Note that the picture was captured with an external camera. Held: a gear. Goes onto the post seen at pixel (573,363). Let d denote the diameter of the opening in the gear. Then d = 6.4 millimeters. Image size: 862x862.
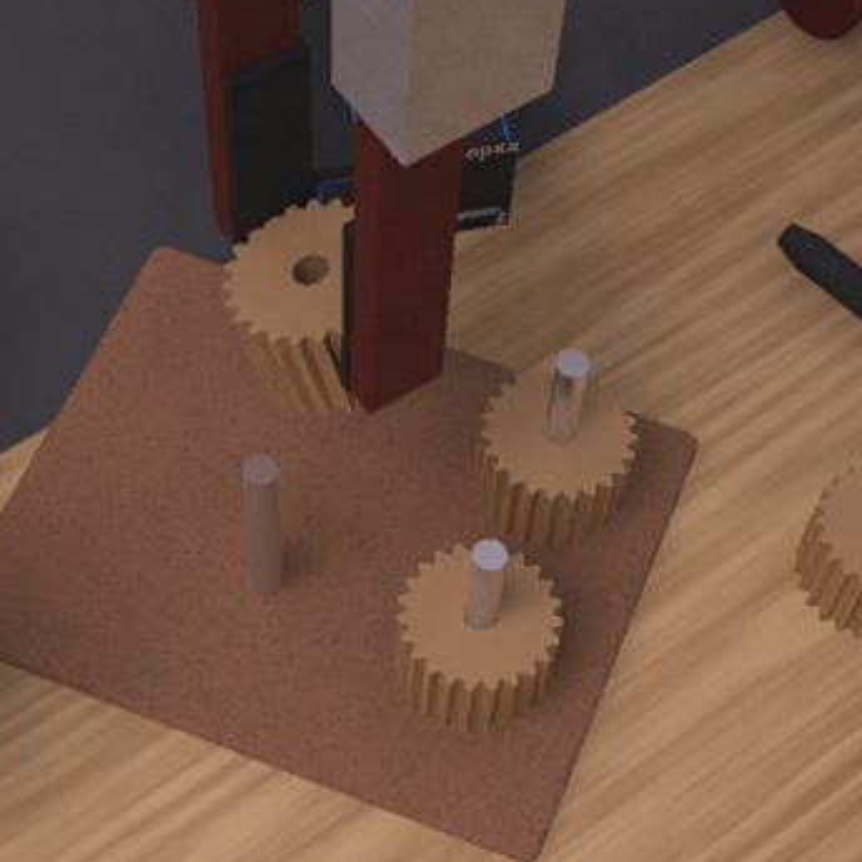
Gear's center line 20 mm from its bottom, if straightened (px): [340, 274]
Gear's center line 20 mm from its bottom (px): [310, 270]
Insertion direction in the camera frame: [-0.07, 0.44, 0.90]

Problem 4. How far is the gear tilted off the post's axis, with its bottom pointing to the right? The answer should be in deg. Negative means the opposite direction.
15

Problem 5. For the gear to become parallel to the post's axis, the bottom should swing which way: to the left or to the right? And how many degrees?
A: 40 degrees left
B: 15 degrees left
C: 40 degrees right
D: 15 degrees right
B
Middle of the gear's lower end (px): [340, 343]
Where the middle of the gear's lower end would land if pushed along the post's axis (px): [339, 380]

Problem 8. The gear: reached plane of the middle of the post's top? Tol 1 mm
No
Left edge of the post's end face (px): [556, 361]
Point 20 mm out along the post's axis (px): [586, 298]
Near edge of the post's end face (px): [572, 377]

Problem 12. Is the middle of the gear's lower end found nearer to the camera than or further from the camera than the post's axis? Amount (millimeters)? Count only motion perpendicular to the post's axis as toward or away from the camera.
Nearer, 9.2 mm

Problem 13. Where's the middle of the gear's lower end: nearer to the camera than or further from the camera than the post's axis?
Nearer

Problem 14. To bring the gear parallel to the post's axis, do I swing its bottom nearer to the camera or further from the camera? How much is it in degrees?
Further, 2 degrees
